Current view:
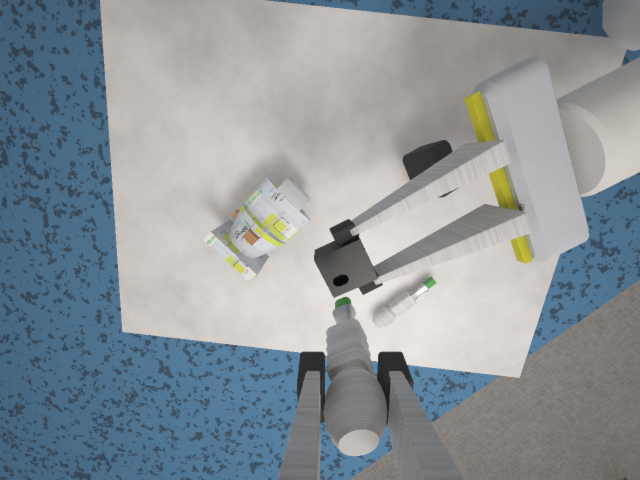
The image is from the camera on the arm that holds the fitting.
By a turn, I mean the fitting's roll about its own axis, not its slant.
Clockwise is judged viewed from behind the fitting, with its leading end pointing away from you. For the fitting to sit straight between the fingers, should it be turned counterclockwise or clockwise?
Clockwise
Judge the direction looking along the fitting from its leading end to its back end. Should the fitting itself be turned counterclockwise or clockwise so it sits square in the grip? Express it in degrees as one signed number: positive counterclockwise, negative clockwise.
+26
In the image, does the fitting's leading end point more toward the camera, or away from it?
Away
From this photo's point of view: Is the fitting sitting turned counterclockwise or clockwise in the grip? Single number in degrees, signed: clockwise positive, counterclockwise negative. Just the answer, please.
-26
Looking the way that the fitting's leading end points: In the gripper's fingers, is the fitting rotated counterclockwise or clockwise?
Counterclockwise
